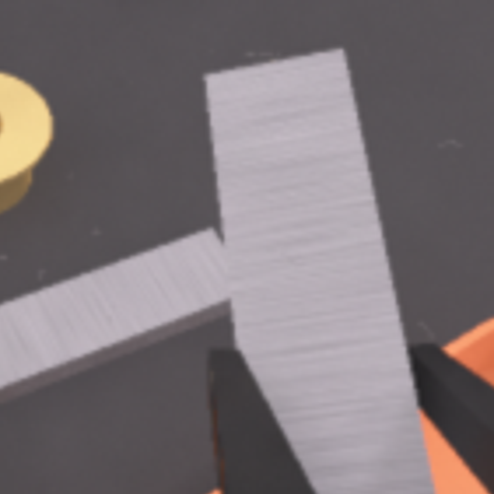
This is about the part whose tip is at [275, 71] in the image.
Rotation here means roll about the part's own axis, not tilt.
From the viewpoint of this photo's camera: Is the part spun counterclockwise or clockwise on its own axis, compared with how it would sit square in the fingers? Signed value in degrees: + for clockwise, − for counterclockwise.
-16

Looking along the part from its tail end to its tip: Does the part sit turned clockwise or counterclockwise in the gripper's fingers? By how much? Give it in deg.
counterclockwise, 16°

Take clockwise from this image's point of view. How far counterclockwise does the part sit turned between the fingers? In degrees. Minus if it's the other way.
16

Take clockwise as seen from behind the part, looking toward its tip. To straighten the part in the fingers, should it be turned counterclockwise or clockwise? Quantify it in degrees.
clockwise, 16°
